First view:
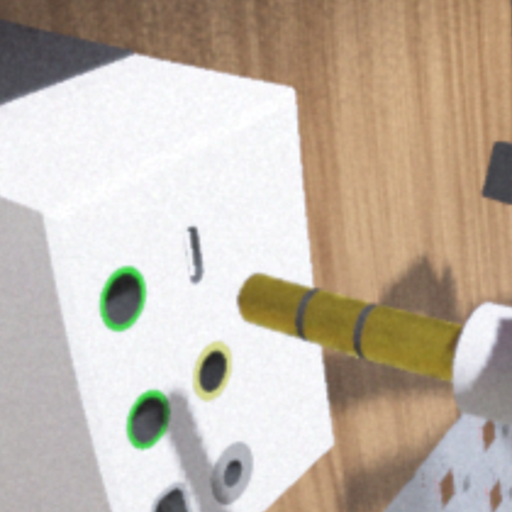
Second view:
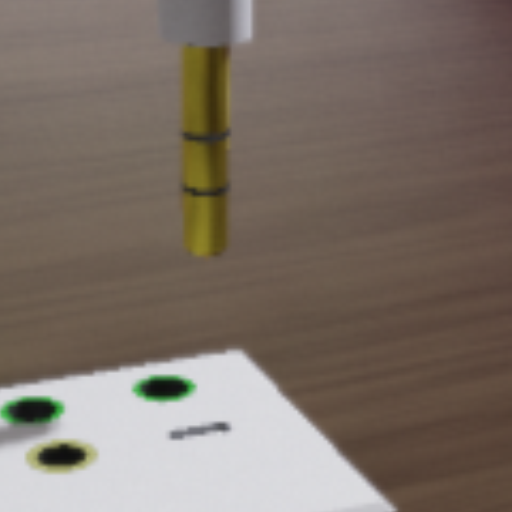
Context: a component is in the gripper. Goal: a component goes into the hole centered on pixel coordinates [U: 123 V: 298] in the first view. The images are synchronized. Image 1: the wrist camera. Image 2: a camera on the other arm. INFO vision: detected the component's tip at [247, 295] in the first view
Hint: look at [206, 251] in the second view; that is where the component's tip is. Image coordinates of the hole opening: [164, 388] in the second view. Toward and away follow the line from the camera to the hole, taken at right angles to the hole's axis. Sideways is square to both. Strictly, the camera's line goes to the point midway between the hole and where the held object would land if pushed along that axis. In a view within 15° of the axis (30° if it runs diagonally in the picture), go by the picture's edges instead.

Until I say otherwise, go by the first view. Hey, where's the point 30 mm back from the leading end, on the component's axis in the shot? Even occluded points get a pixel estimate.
[479, 359]
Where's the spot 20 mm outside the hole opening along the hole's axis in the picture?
[244, 343]
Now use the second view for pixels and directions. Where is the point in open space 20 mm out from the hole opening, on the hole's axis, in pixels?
[161, 256]
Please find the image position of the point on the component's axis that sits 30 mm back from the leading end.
[204, 34]
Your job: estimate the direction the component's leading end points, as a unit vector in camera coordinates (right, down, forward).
[-0.03, 0.89, 0.45]
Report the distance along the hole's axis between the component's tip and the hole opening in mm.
20 mm
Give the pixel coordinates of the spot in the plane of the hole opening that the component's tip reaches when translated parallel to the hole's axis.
[207, 385]
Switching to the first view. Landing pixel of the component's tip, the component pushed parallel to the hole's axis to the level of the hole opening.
[123, 253]
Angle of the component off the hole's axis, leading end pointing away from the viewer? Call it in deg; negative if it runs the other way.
-1
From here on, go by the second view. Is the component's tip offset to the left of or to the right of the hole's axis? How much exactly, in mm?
Right, 6 mm
